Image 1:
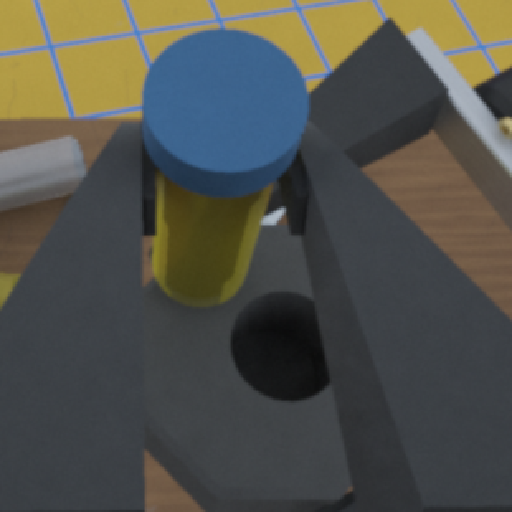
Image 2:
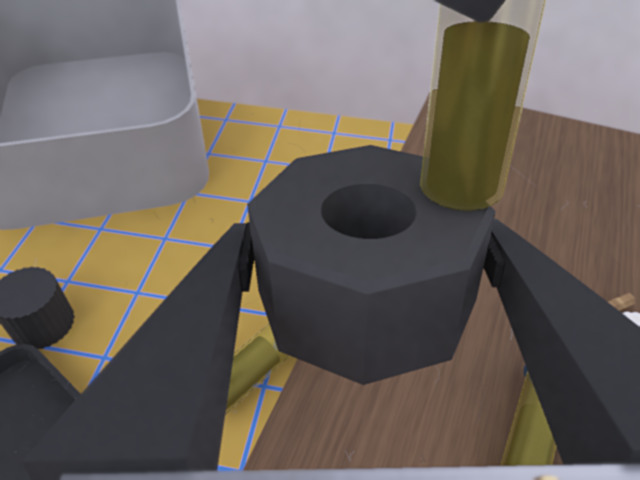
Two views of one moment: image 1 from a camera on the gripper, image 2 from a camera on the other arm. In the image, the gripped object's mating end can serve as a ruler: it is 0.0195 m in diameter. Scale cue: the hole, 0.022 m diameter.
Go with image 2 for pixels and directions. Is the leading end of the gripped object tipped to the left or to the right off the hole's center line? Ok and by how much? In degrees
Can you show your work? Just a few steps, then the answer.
Leading end at [460, 189]
30 mm back along its center line: [480, 67]
If it were straight, that would be at [480, 67]
The difference has a component of 0.0 px to the left
At about 5.01 px/mm, that's 0.0 / 5.01 = 0.0 mm
Its back end leans asin(0.0 / 30) = 0° that way
Final answer: 0 degrees

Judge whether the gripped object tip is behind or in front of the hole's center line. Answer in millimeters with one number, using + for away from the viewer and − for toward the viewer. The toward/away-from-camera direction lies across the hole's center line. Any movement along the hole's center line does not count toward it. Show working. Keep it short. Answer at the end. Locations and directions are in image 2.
Image 2: leading end at [460, 189], hole at [368, 209]
Image 1: leading end at [199, 262], hole at [286, 344]
Let g be the gap along the axis, d the offset away from image 2's camera, and s the offset to the right in image 2
s ≈ 20.9 mm
In image 2 it looks 5.5 mm out along the axis: 0.82 g + 0.58 d - 0.06 s = 5.5
In image 1 it looks 6.0 mm out along the axis: 0.3 g - 0.69 d + 0.65 s = 6.0
Solving: g = 0.4 mm, d = 11.1 mm
Final answer: 11.1
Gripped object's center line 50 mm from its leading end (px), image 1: [217, 151]
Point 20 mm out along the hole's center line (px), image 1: [301, 314]
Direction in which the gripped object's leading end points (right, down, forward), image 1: [0.00, 0.46, 0.89]
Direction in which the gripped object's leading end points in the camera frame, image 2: [0.02, 0.78, 0.62]
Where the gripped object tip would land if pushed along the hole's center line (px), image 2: [460, 191]
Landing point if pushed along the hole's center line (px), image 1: [199, 263]

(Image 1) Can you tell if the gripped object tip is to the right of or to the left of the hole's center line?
Left

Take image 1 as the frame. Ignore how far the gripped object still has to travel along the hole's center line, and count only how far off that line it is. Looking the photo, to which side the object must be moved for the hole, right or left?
Right
